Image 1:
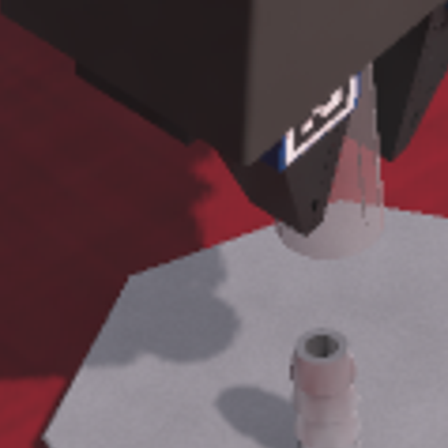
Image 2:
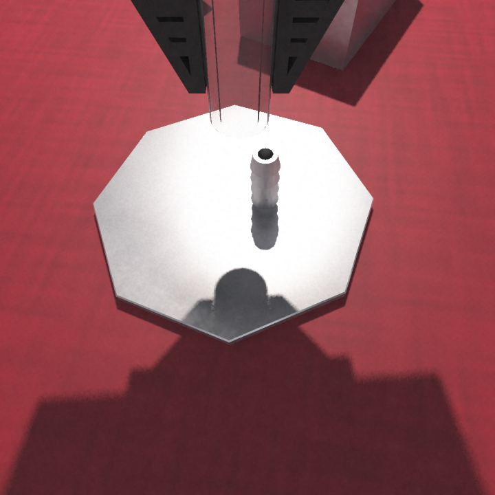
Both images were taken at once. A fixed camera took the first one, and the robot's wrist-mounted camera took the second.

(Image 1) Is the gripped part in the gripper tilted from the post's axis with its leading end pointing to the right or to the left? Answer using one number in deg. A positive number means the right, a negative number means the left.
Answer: 1

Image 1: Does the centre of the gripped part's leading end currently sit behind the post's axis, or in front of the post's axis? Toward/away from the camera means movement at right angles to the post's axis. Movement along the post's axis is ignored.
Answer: Behind

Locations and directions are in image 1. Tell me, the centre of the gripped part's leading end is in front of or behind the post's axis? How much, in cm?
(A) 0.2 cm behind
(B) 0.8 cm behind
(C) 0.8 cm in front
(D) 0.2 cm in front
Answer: B

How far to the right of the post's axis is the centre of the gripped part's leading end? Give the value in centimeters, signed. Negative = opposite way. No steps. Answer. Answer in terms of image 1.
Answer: 0.3

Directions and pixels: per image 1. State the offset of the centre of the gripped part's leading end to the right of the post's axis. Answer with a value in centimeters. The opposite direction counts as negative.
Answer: 0.3

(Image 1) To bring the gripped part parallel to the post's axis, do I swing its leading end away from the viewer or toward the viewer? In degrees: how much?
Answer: 2° toward
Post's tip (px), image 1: (321, 346)
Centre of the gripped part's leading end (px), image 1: (330, 224)
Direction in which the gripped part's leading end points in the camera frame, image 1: [0.18, 0.78, 0.61]
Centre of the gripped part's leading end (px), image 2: (239, 117)
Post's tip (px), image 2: (265, 153)
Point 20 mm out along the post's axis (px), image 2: (266, 102)
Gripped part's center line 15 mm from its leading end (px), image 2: (238, 67)
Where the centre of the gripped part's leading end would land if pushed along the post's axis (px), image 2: (242, 162)
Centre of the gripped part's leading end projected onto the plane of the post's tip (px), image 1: (335, 311)
